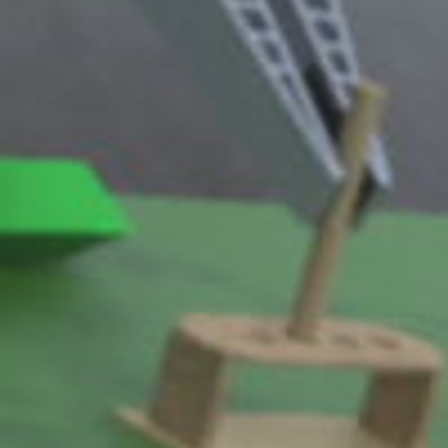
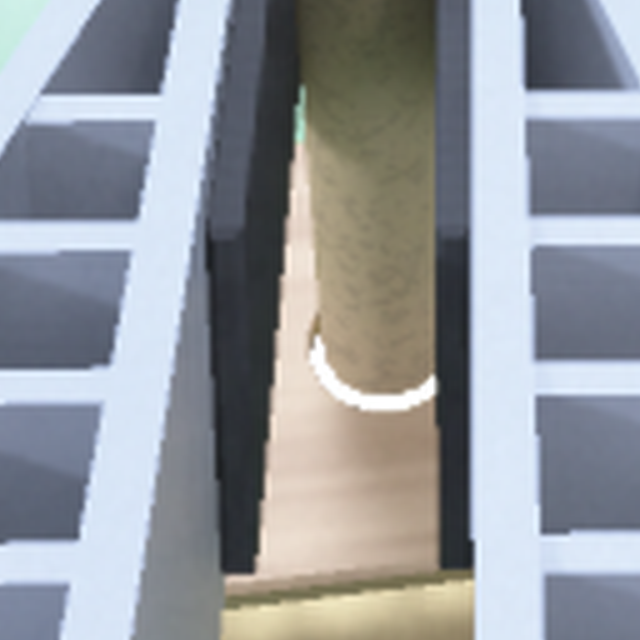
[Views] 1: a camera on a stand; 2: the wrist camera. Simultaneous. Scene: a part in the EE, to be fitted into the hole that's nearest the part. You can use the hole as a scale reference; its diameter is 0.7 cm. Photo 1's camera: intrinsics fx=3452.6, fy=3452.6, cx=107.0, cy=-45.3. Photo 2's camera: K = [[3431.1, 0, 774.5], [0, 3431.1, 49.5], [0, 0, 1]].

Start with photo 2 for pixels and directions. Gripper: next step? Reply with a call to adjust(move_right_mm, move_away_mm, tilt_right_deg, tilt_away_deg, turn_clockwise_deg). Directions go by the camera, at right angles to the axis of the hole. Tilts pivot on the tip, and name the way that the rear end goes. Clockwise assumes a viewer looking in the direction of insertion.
adjust(0.0, 0.1, 0, 0, 0)
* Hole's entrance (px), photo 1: [301, 338]
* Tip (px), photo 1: [301, 337]
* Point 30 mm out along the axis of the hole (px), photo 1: [340, 192]
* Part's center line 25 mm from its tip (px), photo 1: [334, 215]
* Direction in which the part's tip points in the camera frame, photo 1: [-0.25, 0.96, 0.15]
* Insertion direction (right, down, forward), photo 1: [-0.25, 0.96, 0.15]
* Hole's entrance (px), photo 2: [385, 343]
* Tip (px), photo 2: [385, 342]
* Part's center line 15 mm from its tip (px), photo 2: [376, 168]
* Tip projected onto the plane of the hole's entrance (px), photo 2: [385, 344]
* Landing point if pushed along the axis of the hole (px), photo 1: [300, 338]
